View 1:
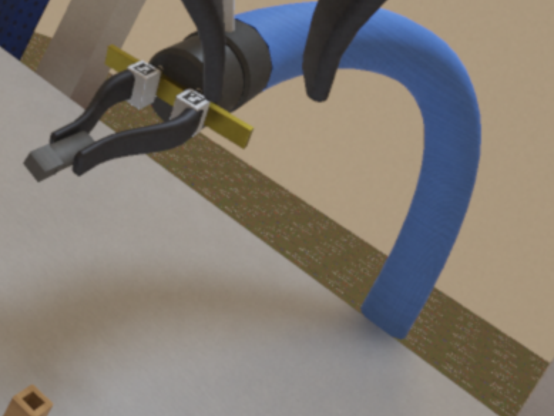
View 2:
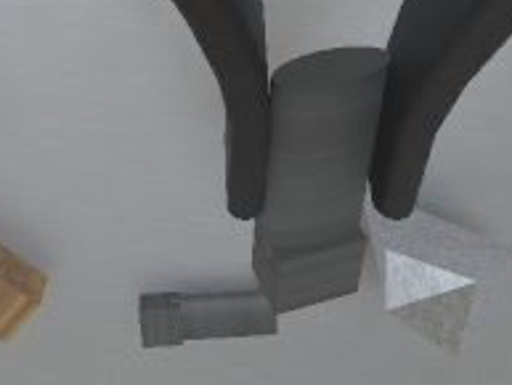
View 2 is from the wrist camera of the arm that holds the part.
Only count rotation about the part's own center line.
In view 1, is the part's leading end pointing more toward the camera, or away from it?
Toward
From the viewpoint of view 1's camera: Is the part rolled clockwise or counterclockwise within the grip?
Clockwise
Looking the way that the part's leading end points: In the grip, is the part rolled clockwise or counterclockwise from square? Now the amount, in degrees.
Counterclockwise, 19 deg
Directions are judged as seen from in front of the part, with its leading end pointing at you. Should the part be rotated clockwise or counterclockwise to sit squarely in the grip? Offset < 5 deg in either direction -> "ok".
Counterclockwise
